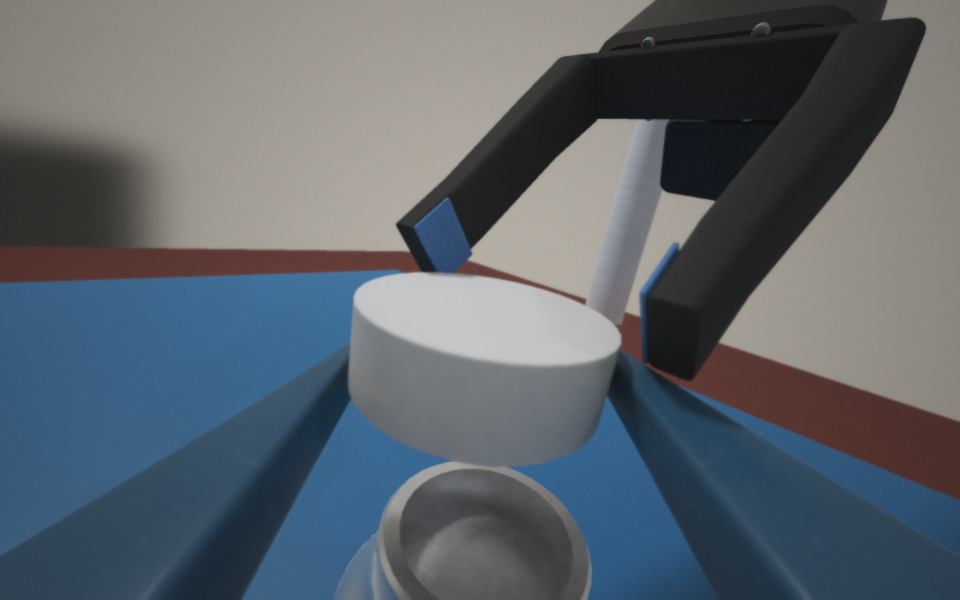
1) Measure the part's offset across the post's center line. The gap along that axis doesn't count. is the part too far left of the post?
yes

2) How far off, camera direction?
5.0 mm too far from the camera.

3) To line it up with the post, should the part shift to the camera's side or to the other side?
the camera's side
